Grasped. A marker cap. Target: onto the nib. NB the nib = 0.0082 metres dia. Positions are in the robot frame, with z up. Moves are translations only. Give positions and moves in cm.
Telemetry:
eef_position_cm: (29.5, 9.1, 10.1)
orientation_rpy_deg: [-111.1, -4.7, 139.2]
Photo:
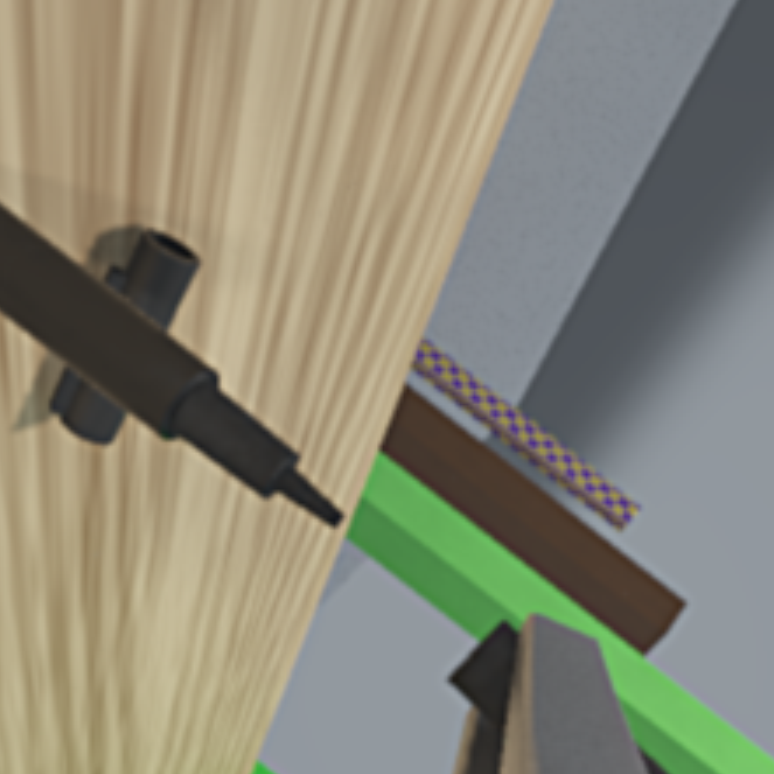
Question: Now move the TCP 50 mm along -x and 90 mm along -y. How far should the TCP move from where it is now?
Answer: (-5.0, -9.0, 0.0)
